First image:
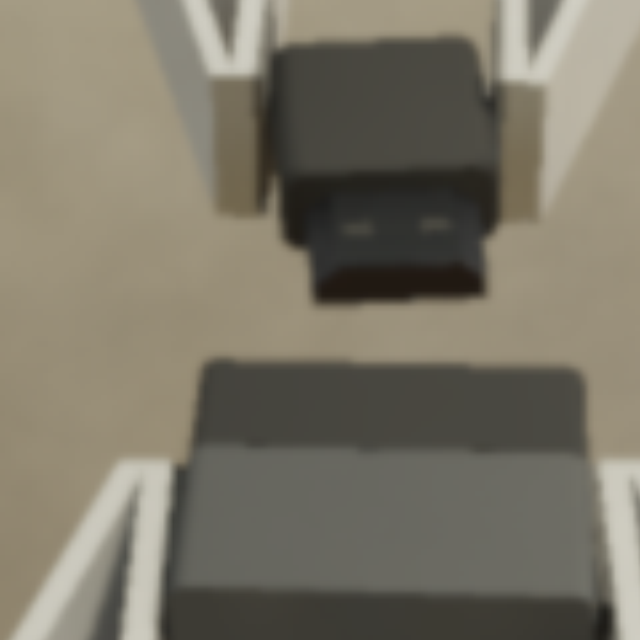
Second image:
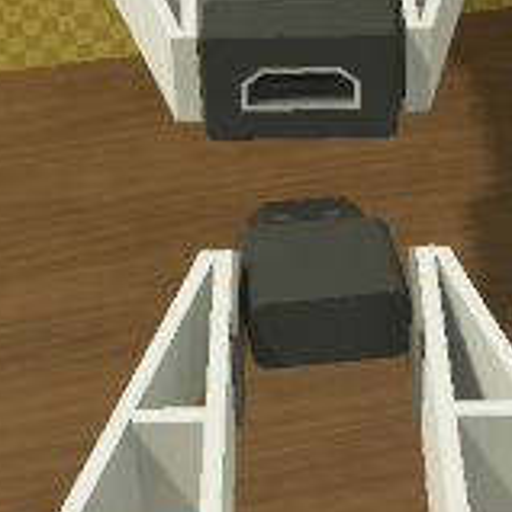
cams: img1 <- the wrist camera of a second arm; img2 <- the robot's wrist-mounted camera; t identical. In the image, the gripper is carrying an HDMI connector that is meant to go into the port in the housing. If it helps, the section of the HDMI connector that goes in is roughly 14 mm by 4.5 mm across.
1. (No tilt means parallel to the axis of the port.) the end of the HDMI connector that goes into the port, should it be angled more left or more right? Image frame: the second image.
right
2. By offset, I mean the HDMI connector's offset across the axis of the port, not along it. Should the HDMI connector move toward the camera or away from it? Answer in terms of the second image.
toward
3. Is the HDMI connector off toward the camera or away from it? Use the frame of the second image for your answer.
away
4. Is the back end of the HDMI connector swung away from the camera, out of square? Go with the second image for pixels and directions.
No
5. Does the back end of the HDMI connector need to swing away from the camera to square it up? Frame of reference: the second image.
Yes
